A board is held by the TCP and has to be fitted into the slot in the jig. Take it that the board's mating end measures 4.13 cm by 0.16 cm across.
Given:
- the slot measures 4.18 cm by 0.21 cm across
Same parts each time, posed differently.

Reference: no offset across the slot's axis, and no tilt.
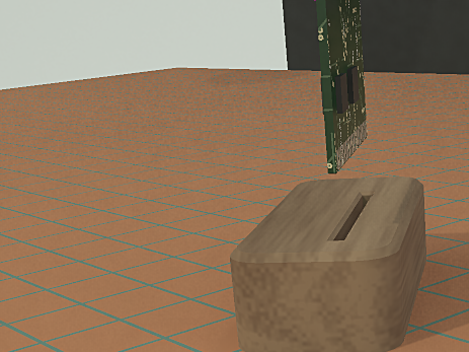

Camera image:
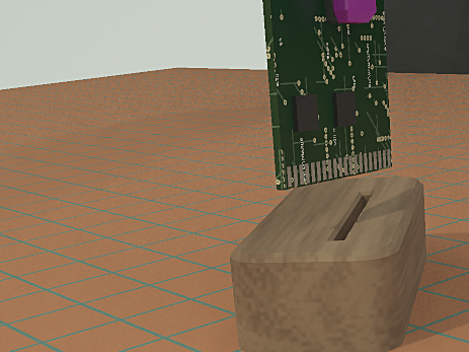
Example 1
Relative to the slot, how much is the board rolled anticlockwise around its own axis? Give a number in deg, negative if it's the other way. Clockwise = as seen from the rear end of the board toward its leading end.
-22
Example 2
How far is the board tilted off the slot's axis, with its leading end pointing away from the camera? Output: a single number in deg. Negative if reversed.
-6
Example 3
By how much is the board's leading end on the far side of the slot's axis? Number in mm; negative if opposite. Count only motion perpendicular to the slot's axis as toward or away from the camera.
-1
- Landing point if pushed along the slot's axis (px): [341, 215]

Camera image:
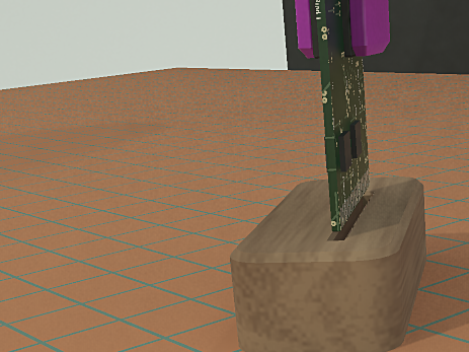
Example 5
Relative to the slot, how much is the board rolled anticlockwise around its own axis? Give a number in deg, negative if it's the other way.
0
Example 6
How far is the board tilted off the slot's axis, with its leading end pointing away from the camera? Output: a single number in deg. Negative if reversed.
0
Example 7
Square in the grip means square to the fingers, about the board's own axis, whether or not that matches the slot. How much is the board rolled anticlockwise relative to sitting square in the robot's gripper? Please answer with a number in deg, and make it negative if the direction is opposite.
17
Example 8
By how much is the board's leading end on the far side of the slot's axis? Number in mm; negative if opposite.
0
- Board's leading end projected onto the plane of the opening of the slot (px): [353, 213]

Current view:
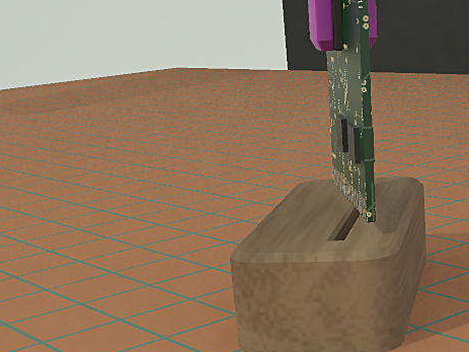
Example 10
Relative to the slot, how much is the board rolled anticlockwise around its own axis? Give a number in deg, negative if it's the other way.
18
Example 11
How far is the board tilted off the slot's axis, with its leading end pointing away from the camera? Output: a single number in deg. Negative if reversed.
0
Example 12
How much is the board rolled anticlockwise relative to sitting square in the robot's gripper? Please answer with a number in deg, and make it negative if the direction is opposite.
0
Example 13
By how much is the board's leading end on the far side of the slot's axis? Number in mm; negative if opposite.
0
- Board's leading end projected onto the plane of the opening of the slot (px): [353, 213]
